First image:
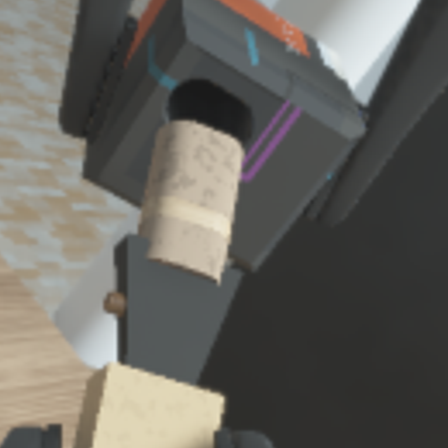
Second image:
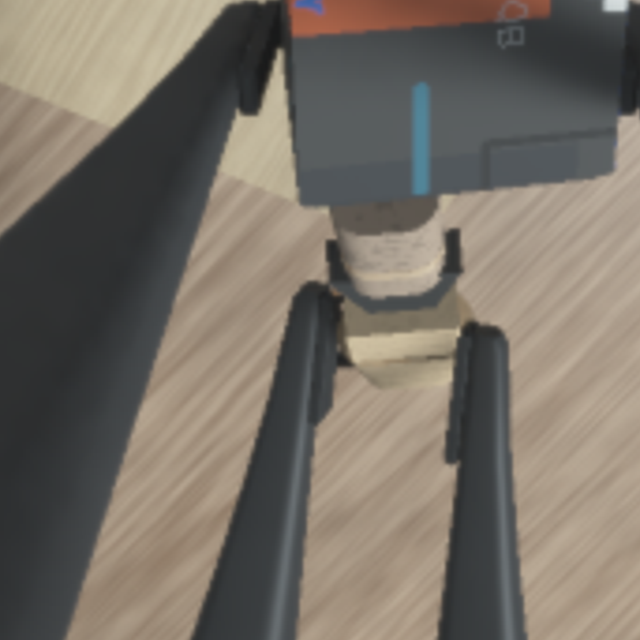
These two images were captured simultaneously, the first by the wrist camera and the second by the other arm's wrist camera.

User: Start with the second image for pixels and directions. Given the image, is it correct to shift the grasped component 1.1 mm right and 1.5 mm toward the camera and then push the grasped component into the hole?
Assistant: No. Tilt the grasped component's back end 3° left and 33° toward the camera, pivoting on its leading end. Turn it 6° clockwise, as seen from its back end. Then make that move, and push it straight in.
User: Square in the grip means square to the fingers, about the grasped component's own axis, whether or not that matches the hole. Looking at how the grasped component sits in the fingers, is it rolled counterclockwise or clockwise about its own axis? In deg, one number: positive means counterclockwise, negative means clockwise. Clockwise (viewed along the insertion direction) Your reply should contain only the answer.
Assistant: -21
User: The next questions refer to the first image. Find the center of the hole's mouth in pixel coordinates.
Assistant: (209, 117)
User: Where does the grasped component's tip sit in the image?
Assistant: (200, 142)
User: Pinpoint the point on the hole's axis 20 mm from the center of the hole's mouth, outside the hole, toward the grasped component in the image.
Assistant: (214, 174)
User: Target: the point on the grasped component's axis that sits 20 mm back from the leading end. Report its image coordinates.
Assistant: (179, 257)
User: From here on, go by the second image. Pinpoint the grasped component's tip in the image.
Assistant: (384, 200)
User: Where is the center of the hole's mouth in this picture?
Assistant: (393, 155)
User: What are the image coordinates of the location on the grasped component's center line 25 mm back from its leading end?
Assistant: (395, 266)
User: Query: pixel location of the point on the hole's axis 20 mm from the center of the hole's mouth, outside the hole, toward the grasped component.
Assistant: (394, 293)
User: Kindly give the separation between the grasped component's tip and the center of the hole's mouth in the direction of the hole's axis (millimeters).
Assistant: 7.2 mm
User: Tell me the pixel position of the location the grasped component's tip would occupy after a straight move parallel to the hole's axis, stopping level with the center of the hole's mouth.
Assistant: (384, 148)
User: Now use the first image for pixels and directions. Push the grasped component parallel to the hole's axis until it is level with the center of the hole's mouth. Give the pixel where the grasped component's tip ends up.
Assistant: (199, 122)
